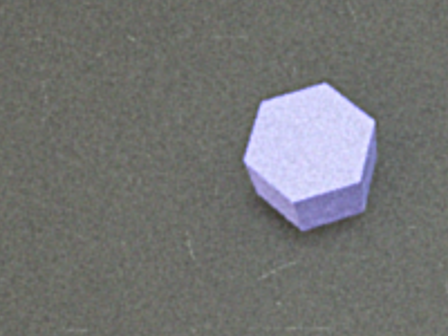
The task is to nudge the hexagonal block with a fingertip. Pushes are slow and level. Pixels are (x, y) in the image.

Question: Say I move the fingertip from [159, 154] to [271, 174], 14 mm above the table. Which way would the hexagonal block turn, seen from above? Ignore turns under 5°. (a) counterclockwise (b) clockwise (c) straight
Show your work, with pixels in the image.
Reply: In the image, it goes mostly right.
The center of mass is at [313, 158].
The push's line passes below the center of mass.
Pushing right, below the center of mass, turns it counterclockwise.
Answer: a
